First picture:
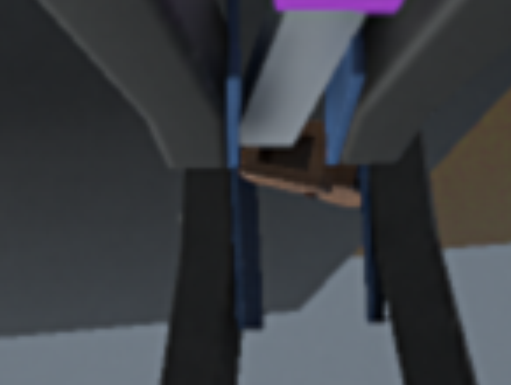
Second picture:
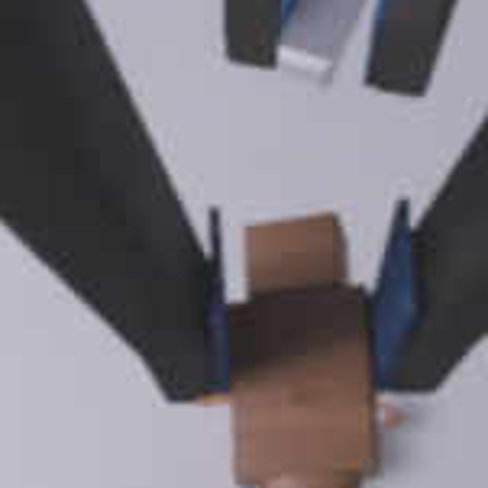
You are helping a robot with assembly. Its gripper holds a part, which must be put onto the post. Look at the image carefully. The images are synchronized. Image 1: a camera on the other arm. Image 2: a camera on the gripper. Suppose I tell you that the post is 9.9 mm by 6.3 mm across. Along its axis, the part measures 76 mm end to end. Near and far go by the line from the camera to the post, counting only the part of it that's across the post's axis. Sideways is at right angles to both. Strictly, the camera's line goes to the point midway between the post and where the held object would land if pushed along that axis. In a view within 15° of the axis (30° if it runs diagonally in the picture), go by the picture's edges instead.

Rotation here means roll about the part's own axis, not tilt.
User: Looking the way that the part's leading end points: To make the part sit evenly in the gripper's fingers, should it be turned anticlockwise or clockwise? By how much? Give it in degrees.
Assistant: 14.4° clockwise

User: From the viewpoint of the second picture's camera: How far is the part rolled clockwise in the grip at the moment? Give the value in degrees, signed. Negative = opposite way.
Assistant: -14.4

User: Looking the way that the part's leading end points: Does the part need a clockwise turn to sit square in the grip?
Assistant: yes
